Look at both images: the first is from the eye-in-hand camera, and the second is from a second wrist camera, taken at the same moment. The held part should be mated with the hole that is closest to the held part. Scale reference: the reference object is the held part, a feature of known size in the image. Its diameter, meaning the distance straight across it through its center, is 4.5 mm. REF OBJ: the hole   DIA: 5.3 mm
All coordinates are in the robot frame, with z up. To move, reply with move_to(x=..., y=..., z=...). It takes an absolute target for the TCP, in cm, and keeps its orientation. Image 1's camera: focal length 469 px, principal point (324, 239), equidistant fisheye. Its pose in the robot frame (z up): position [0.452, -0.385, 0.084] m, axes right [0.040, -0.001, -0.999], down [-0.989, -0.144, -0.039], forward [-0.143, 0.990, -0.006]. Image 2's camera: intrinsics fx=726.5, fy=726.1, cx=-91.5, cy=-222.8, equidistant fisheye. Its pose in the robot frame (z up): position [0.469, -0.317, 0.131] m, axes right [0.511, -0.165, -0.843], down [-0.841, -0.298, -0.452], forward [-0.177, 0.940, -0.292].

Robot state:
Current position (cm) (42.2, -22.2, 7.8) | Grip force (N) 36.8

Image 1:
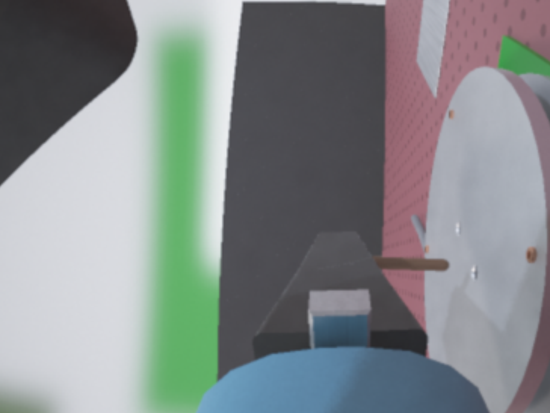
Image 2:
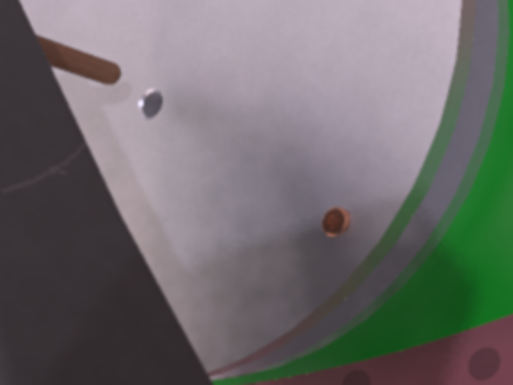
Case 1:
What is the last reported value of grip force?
36.8 N

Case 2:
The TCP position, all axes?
(42.2, -22.2, 7.8)

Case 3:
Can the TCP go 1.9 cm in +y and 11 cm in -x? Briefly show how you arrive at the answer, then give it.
Now at (42.2, -22.2, 7.8)
Move by (-11.0, 1.9, 0.0)
x: 42.2 - 11.0 = 31.2
y: -22.2 + 1.9 = -20.3
z: 7.8 + 0.0 = 7.8
So: move_to(x=31.2, y=-20.3, z=7.8)
